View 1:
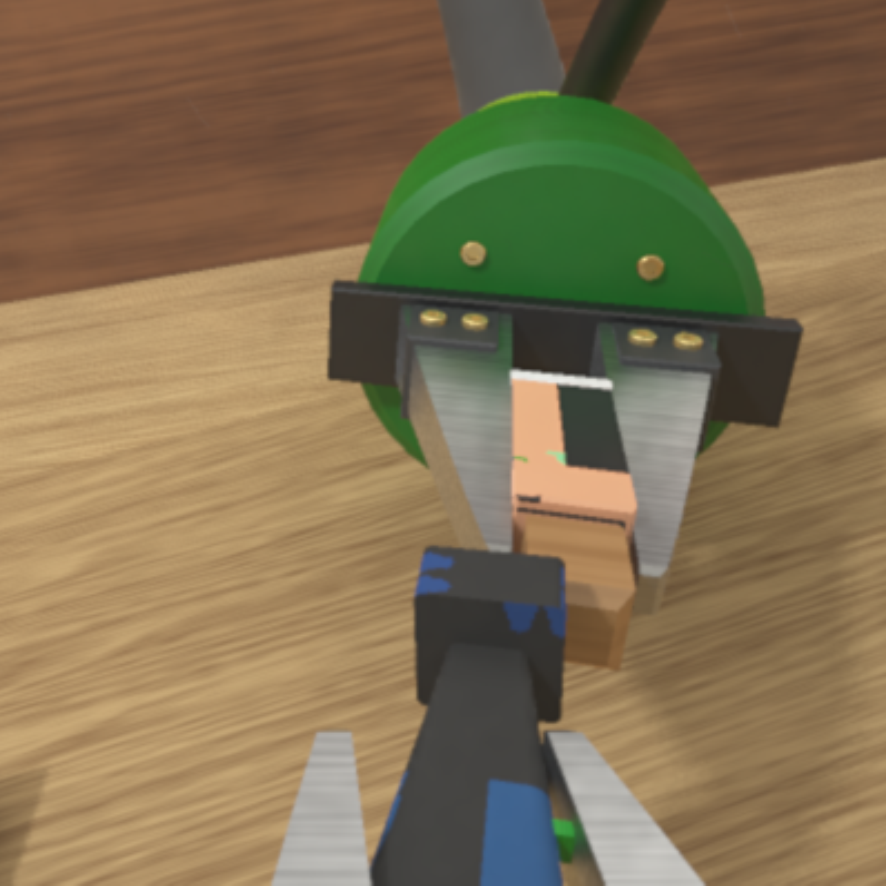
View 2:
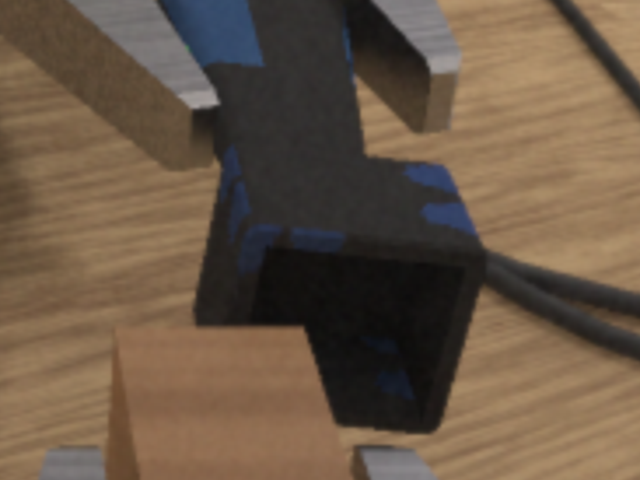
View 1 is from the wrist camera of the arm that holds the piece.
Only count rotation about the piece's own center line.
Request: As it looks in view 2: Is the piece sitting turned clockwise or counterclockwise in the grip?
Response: Clockwise

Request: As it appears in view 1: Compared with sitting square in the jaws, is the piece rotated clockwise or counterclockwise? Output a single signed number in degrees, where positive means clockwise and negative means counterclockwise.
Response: -5.5

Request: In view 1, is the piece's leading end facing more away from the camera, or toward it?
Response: Away

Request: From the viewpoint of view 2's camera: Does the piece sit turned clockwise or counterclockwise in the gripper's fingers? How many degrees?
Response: Clockwise, 5.5°
